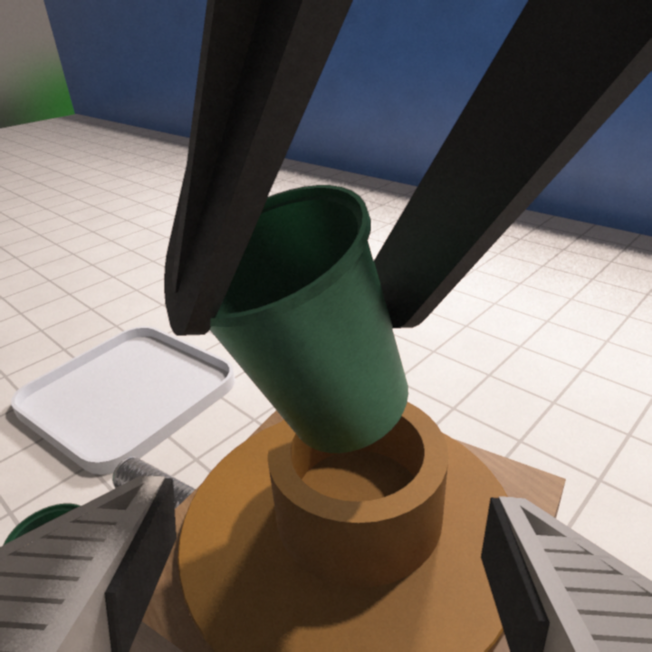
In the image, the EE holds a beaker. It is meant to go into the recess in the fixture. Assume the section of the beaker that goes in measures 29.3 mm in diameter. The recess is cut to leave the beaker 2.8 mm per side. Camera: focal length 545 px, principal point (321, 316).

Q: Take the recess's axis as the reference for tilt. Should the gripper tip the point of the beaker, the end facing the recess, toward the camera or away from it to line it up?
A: Toward the camera

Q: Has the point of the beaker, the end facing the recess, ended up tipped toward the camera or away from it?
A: Away from it

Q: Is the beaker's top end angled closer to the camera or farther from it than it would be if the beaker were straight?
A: It's angled closer to the camera.

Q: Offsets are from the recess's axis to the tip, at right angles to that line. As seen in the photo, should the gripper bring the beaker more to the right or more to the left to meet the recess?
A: It should bring it more to the right.

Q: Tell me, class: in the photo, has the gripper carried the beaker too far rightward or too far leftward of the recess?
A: It has carried it too far leftward.

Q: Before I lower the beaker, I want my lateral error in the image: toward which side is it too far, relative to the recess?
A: The left.

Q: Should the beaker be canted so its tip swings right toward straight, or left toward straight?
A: Left

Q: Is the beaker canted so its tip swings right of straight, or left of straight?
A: Right

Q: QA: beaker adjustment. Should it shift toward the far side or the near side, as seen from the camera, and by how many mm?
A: Far side, 3.3 mm

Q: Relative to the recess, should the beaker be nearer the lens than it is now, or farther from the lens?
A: Farther

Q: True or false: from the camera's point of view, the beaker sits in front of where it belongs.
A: True
